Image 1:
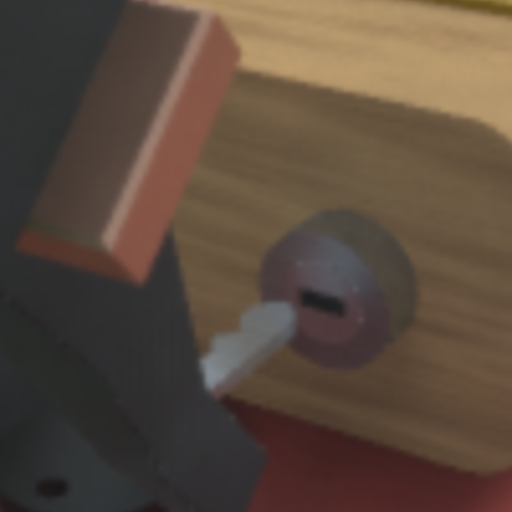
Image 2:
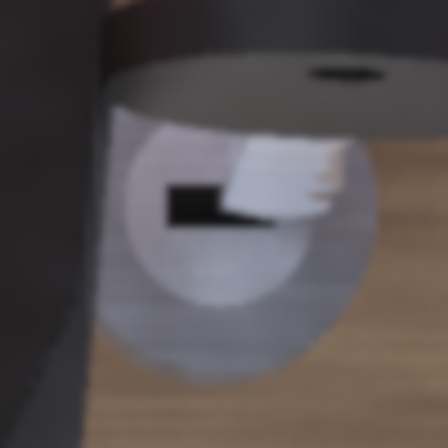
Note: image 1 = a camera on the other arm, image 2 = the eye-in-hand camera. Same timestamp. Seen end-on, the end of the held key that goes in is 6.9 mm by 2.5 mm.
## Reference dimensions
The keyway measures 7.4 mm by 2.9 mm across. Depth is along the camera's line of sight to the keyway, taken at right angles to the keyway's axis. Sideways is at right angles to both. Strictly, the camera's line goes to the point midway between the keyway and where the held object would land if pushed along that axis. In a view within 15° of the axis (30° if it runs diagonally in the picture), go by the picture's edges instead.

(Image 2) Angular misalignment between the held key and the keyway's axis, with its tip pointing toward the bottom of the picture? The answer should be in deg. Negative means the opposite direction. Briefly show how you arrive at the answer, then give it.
Tip at [272, 197]
50 mm back along its center line: [344, 44]
If it were straight, that would be at [344, 44]
The difference has a component of 0.0 px toward the bottom of the picture
At about 20.21 px/mm, that's 0.0 / 20.21 = 0.0 mm
Its tail end leans asin(0.0 / 50) = 0° that way
Answer: 0

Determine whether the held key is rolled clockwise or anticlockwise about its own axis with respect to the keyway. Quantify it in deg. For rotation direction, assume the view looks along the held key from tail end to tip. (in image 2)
3° clockwise

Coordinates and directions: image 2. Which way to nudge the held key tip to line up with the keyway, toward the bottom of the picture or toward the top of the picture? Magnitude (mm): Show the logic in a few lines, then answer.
Tip at [272, 197], keyway at [220, 205]
Gap along the axis ≈ 4.6 mm
Pushed straight in, it lands at [267, 207]
Its miss has a component of 1.7 px toward the bottom of the picture
Scale that way ≈ 15.38 px/mm
Offset = 1.7 / 15.38 = 0.1 mm
Answer: 0.1 mm up
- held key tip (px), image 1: [285, 310]
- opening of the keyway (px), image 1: [322, 302]
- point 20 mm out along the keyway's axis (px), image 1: [243, 368]
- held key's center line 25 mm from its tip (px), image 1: [181, 395]
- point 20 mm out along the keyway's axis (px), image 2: [238, 156]
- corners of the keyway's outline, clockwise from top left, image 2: [165, 182], [274, 182], [275, 228], [165, 228]
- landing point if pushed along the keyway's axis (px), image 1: [302, 296]
